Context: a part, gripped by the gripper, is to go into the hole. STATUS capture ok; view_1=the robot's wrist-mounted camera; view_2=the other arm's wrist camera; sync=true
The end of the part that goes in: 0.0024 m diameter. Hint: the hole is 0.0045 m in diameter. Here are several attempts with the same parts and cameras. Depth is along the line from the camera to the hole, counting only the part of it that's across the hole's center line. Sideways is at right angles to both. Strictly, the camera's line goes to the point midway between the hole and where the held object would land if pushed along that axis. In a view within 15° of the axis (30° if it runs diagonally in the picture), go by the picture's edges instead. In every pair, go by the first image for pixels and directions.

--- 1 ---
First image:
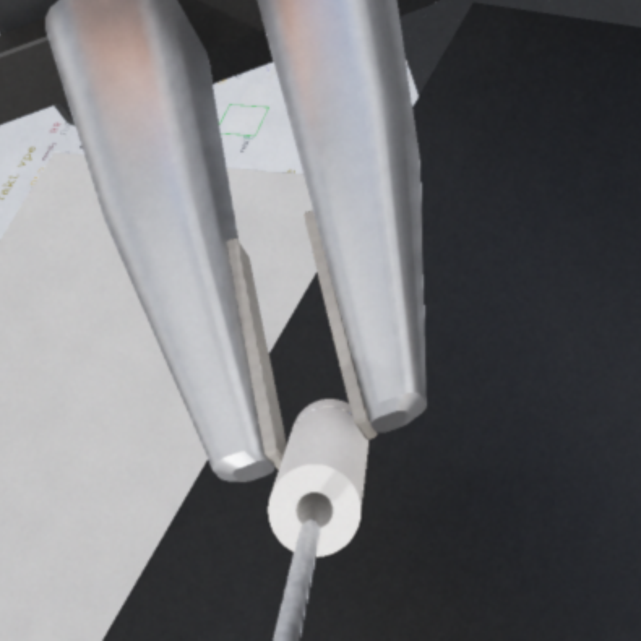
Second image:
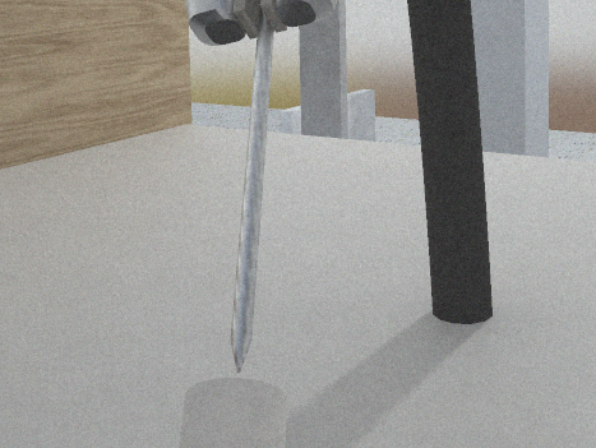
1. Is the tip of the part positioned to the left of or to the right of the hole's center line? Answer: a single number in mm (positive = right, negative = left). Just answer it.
0.0

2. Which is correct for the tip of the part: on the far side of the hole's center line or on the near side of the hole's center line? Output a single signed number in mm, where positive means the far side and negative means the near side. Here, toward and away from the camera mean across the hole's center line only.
0.0

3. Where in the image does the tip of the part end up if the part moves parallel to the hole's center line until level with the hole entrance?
(314, 510)

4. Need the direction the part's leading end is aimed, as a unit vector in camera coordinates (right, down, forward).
[0.01, 0.00, 1.00]

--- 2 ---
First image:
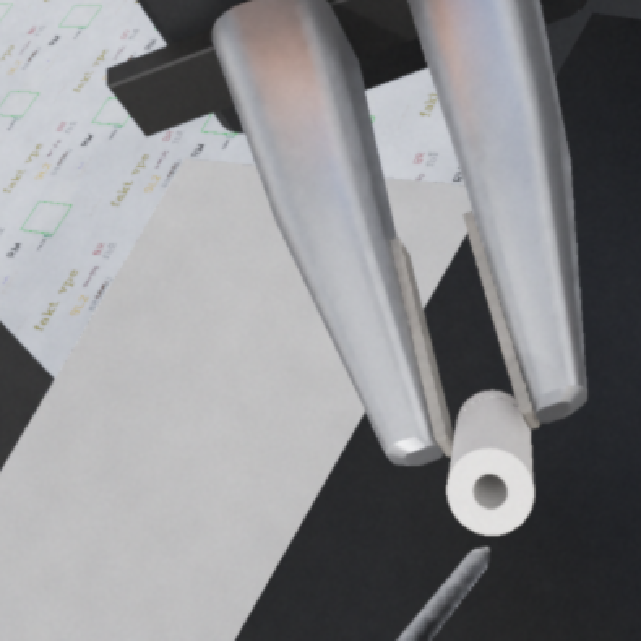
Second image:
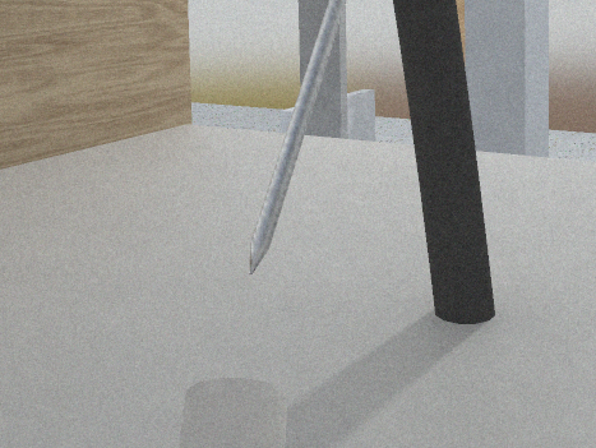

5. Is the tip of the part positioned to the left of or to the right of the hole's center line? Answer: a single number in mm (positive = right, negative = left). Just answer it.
0.0

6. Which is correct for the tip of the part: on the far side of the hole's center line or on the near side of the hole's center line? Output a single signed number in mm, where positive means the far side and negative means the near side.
1.0

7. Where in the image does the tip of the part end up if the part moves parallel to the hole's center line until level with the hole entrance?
(489, 499)

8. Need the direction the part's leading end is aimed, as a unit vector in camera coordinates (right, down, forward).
[0.36, 0.04, 0.93]

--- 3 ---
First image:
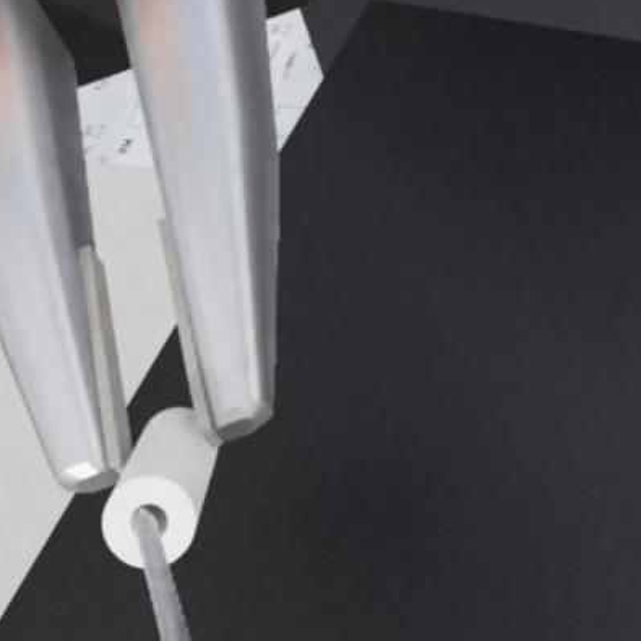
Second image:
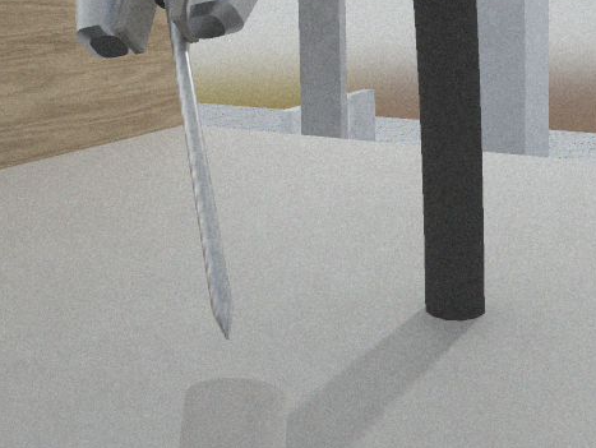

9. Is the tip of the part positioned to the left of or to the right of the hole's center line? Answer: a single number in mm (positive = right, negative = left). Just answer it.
-1.4

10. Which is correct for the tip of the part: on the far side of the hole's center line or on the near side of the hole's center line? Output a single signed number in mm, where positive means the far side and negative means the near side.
-3.2

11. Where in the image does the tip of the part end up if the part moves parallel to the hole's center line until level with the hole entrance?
(148, 492)

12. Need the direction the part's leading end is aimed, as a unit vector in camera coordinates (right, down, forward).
[-0.32, -0.04, 0.95]
